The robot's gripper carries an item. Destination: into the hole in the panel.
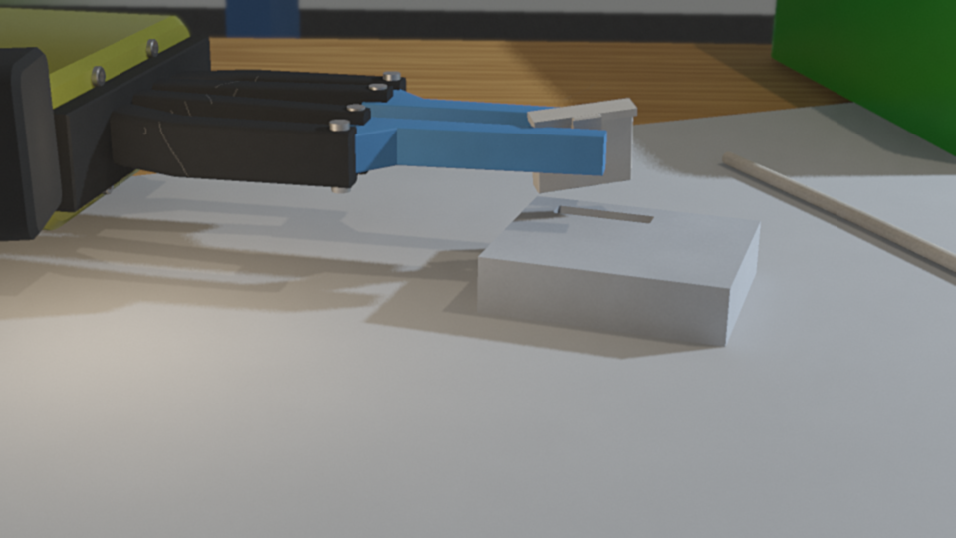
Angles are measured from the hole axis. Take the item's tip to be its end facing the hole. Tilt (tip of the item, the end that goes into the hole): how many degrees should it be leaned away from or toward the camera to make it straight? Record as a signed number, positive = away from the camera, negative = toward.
-11.3°
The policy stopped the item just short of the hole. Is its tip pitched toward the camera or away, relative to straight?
Its tip is pitched away from the camera.
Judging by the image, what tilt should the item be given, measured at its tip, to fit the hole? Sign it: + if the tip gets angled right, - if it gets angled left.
-2.1°
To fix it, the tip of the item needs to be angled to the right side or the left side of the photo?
It needs to be angled to the left side.
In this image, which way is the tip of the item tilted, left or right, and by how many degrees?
Right, 2.1 degrees
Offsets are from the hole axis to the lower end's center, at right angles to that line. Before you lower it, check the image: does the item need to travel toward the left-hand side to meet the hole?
No
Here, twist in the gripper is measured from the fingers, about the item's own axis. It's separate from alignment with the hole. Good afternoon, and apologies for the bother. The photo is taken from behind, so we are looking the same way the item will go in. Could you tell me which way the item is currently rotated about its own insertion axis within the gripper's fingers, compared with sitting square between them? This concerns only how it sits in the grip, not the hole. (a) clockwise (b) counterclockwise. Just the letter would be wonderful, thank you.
b
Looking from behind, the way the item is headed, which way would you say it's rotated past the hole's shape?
Counterclockwise.
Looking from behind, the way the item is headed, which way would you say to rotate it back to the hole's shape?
Clockwise.
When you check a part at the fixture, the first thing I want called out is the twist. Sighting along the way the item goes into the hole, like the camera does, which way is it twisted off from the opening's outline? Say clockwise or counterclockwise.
counterclockwise
